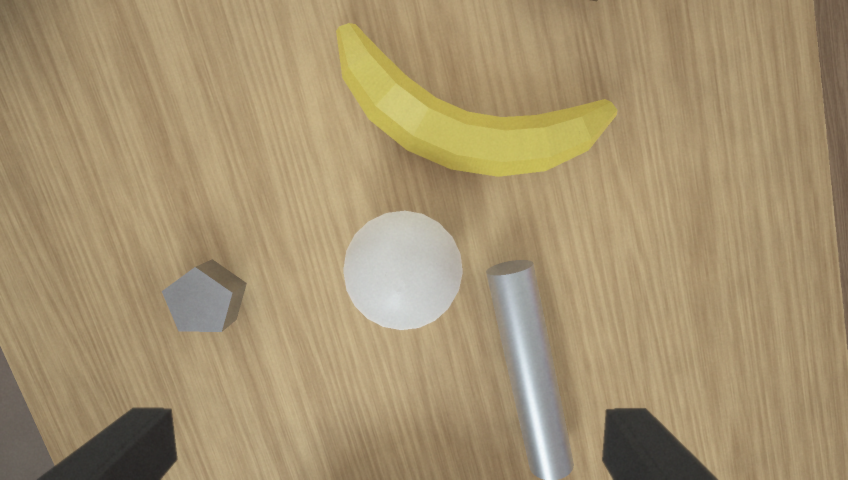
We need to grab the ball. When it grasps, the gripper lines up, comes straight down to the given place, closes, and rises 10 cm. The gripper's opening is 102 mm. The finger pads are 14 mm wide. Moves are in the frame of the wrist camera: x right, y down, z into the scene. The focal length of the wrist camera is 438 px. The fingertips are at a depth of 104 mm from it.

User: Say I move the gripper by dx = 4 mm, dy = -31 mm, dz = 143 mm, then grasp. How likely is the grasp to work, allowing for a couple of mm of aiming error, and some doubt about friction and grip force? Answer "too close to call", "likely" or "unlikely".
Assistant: too close to call
